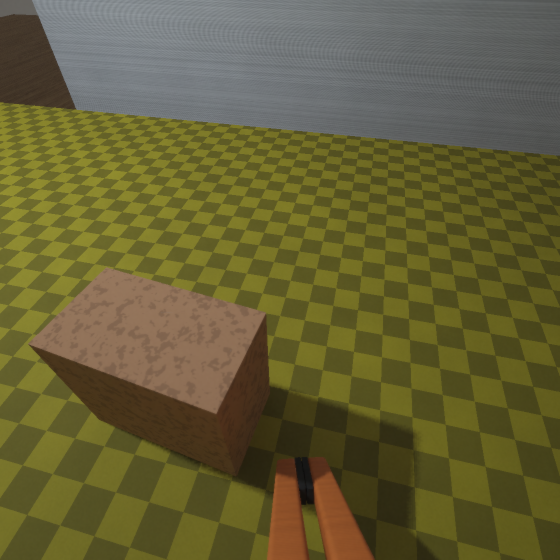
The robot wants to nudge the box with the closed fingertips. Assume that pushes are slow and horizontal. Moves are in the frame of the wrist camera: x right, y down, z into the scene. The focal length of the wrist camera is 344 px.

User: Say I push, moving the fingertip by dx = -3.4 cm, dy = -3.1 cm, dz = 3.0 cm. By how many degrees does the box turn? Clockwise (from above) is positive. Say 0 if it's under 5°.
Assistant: -19

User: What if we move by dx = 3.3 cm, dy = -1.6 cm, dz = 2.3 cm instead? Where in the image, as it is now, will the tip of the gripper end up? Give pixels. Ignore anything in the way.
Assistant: [371, 402]

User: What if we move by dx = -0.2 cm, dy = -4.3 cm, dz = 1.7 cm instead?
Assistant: [295, 345]

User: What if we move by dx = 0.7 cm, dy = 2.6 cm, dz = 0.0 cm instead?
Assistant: [318, 530]
